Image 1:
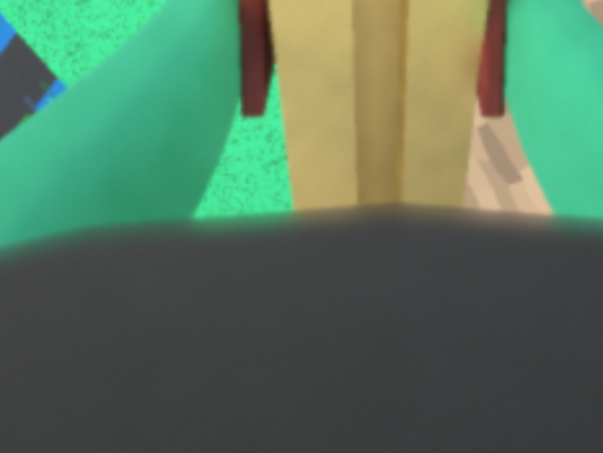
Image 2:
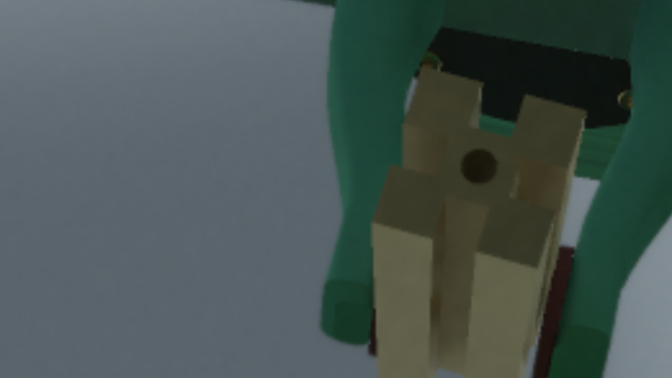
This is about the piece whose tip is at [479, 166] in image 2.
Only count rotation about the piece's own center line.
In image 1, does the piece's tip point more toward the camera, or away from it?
Away
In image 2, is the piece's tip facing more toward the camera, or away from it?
Toward
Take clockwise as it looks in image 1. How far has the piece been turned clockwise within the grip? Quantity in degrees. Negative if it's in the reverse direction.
-5
